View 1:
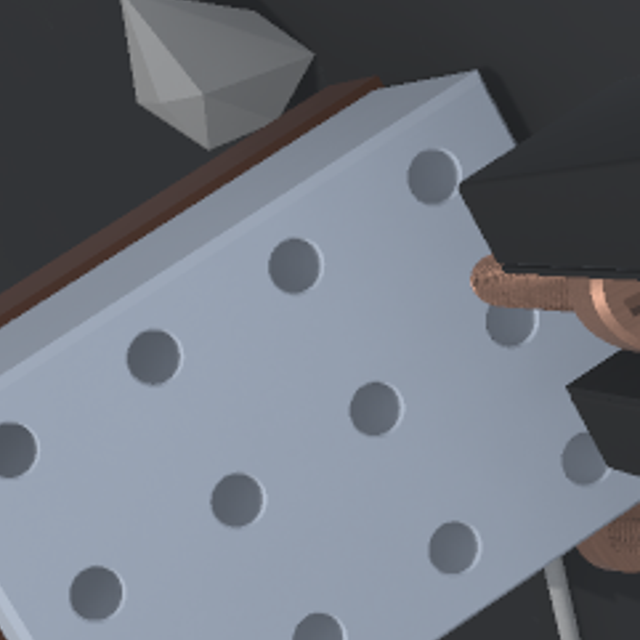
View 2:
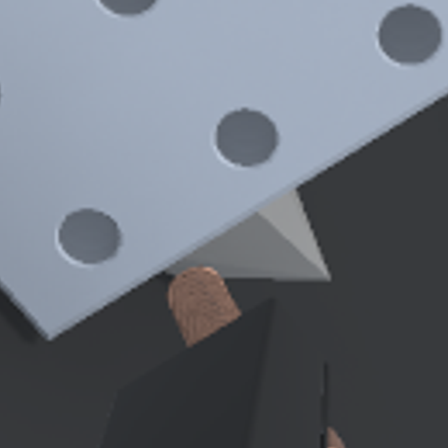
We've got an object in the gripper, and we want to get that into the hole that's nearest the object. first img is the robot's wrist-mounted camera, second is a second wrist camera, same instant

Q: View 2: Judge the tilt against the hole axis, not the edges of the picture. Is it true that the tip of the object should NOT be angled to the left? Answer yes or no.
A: yes

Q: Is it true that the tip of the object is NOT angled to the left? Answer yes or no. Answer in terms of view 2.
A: no

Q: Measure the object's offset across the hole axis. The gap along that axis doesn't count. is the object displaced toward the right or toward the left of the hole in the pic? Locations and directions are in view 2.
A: toward the left
